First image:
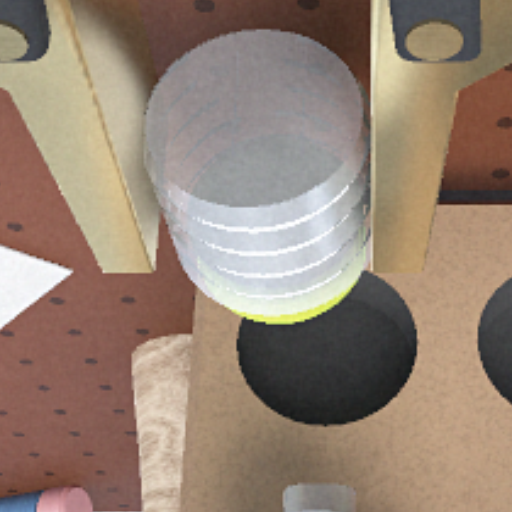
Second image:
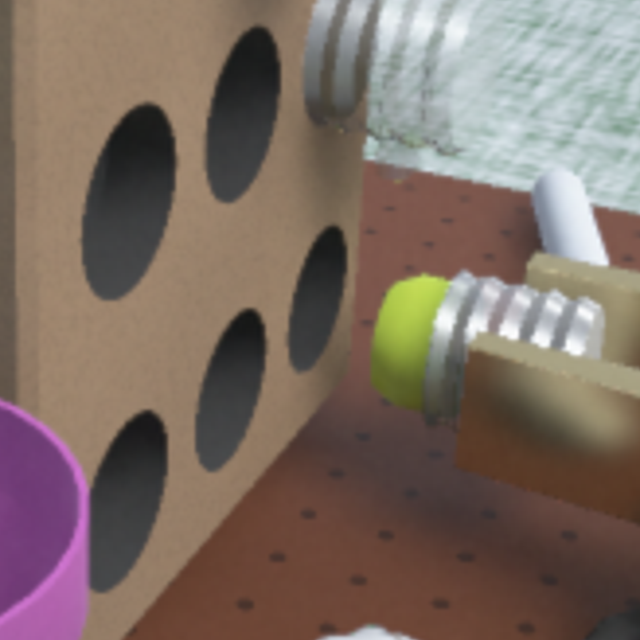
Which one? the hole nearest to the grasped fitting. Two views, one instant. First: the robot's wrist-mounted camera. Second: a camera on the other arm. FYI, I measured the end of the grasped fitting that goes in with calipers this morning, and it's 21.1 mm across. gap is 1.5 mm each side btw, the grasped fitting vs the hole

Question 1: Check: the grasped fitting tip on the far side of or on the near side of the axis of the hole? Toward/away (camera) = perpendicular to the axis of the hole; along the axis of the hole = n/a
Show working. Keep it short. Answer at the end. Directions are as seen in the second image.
The second image: tip at (387, 335), hole at (318, 299)
The first image: tip at (286, 263), hole at (327, 341)
Let g be the gap along the axis, d the offset away from the second image's camera, and s the offset downward in the second image
s ≈ 2.9 mm
In the second image it looks 12.0 mm out along the axis: 0.95 g + 0.32 d = 12.0
In the first image it looks -4.5 mm across the axis (right is positive): -0.82 d + 0.57 s = -4.5
Solving: g = 10.1 mm, d = 7.5 mm
Final answer: far side
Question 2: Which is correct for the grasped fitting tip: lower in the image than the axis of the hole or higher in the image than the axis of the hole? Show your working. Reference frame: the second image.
Tip at (387, 335), hole at (318, 299)
Gap along the axis ≈ 10.2 mm
Pushed straight in, it lands at (328, 320)
Its miss has a component of 18.4 px toward the bottom of the picture
Scale that way ≈ 6.31 px/mm
Offset = 18.4 / 6.31 = 2.9 mm
Final answer: lower
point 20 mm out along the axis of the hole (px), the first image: (321, 268)
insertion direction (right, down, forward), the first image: [0.00, 0.47, 0.88]
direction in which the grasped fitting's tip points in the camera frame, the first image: [0.04, 0.47, 0.88]
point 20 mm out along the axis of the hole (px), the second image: (439, 328)
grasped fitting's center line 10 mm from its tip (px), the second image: (448, 349)
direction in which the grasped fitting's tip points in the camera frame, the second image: [-0.92, -0.20, 0.34]
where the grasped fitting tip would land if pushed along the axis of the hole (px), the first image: (290, 300)
